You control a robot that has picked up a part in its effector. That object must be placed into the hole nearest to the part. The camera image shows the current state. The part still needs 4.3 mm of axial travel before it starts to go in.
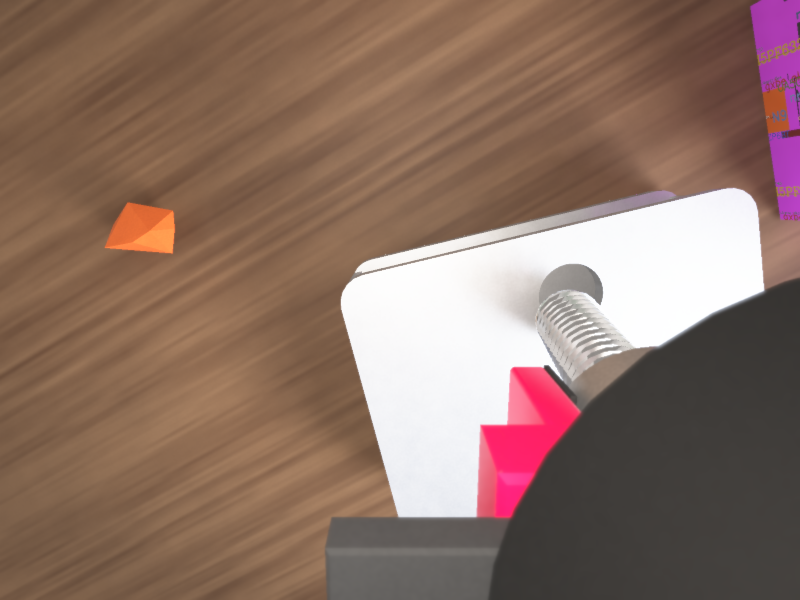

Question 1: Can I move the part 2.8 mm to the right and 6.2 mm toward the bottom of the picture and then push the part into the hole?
Not yet. That move goes the wrong way. Swing the part's tail end 2° to the right and 10° toward the top of the picture, pivoting on its tip. Move the part 2.8 mm to the right and 6.2 mm toward the top of the picture. Then push it straight in.
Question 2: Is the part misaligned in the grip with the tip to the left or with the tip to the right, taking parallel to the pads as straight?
Right
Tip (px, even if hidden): (565, 317)
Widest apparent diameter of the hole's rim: 66 px
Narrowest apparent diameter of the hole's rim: 61 px
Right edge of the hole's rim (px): (603, 295)
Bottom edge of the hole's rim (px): (568, 326)
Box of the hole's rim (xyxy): [538, 263, 603, 326]
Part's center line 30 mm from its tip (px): (599, 365)
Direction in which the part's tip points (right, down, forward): [0.04, -0.38, 0.92]
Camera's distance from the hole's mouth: 15.9 cm
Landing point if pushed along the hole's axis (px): (561, 313)
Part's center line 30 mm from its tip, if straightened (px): (607, 346)
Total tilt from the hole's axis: 10°
